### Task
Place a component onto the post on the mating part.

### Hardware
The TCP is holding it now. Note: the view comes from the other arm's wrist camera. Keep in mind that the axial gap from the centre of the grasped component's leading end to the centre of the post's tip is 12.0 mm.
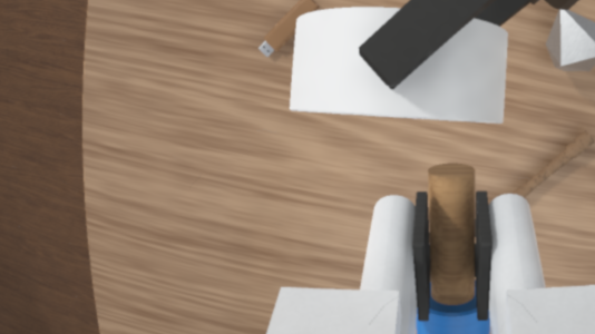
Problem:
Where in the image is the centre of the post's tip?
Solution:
(451, 170)

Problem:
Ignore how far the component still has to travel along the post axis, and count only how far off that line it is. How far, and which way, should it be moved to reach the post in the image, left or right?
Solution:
11 mm right

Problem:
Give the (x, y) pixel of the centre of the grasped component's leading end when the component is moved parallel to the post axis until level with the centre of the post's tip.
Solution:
(398, 171)

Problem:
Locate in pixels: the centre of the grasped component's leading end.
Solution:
(396, 117)

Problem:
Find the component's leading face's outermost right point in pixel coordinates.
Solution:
(501, 123)

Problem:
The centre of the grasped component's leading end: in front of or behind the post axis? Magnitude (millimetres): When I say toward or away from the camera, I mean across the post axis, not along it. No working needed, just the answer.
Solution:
0 mm

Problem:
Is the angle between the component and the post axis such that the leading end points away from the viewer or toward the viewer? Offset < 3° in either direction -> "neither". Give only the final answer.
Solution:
Toward
